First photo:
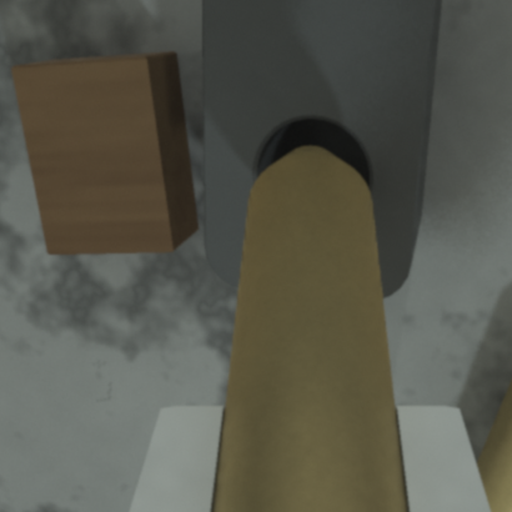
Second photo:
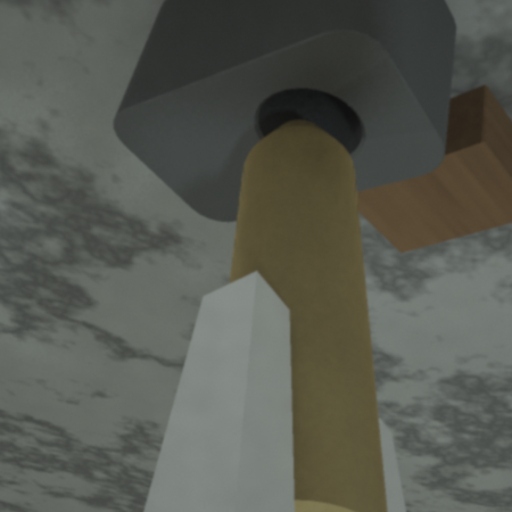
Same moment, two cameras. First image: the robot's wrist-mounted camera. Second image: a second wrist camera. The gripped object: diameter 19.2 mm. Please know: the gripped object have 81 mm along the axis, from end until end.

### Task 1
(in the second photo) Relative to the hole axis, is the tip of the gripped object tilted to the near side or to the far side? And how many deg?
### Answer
20 degrees to the far side

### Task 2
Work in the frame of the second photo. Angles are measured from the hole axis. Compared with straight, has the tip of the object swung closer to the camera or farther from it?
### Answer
farther

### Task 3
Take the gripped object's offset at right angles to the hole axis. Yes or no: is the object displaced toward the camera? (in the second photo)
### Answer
No

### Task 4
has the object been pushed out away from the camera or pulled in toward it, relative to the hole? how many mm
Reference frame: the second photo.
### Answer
pushed out away from the camera, 0.9 mm

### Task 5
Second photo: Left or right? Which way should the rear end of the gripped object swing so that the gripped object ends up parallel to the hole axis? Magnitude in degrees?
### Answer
6 degrees left

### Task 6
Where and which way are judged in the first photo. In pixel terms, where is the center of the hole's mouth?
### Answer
[311, 178]

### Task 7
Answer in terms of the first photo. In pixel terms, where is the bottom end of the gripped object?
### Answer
[310, 172]

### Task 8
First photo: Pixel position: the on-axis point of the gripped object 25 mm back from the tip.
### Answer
[310, 260]

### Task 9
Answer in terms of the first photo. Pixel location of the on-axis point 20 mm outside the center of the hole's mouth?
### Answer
[288, 205]

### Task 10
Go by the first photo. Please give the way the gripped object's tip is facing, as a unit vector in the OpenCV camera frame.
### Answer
[0.00, -0.64, 0.77]

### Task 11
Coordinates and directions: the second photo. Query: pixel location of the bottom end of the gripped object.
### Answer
[299, 143]

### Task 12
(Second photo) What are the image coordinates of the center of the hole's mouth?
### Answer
[309, 130]

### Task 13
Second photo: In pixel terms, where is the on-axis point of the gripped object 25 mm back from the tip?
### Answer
[298, 224]

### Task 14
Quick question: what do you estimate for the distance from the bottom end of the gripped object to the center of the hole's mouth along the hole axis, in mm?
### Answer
2.9

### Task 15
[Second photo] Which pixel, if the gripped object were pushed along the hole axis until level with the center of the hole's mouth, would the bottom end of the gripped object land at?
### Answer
[302, 132]

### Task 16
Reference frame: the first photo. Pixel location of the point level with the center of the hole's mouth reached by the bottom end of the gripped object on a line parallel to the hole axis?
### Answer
[313, 169]

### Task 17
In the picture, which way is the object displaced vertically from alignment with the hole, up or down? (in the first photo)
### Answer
Up

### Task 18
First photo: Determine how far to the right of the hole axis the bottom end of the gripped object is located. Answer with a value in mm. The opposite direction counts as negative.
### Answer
0.2

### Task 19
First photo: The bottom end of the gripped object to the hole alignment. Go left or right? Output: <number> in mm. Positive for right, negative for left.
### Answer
-0.2
